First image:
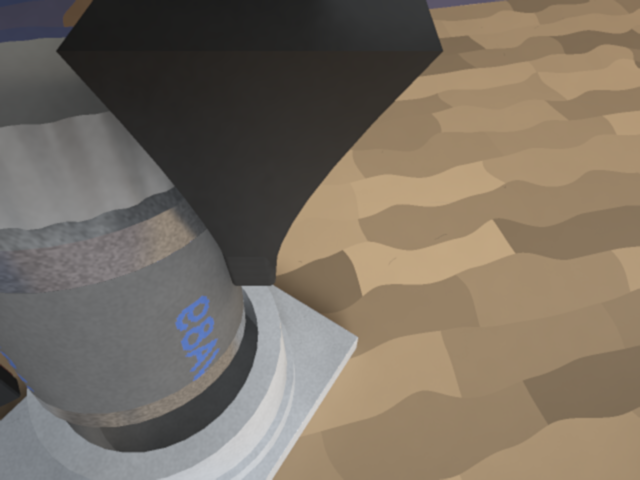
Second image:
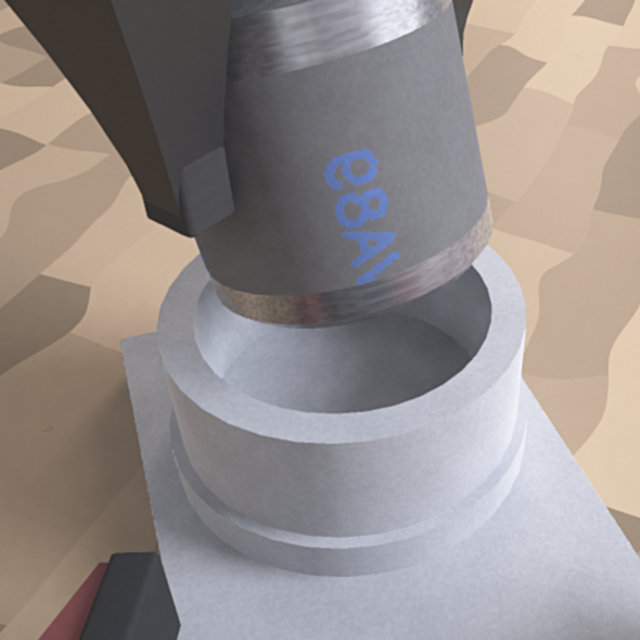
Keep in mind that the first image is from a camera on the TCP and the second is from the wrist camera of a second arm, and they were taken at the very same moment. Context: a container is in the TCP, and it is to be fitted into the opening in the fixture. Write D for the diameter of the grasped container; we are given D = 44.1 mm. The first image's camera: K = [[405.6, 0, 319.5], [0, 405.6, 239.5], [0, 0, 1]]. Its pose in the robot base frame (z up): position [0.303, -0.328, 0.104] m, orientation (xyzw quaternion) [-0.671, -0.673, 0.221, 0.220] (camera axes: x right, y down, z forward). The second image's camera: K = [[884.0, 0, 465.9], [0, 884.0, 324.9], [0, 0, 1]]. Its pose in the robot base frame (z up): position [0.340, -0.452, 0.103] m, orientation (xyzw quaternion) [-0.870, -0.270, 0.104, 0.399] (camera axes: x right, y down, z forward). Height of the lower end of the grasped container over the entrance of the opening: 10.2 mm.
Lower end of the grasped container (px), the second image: (357, 258)
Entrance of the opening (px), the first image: (159, 342)
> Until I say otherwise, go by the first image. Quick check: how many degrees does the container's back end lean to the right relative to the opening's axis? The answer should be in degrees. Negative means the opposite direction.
1
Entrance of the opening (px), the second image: (345, 305)
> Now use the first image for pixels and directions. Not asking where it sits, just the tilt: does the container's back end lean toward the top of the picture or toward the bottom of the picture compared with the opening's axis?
Up
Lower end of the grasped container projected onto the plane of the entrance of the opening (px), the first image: (160, 352)
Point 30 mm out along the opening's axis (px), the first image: (107, 280)
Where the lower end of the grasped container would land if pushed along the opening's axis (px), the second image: (360, 308)
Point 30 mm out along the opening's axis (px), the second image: (333, 145)
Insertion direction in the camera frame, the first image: [0.00, 0.59, 0.81]
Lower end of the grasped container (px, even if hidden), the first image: (146, 335)
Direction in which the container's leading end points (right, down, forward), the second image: [0.18, 0.84, 0.52]
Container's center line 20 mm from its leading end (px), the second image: (323, 138)
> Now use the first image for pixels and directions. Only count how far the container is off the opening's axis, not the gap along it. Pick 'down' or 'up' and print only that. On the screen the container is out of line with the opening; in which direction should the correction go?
up
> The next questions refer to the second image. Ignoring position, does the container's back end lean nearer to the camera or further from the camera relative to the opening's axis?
Further
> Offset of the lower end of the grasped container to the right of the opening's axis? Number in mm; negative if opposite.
2.4
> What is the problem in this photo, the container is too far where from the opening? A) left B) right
B
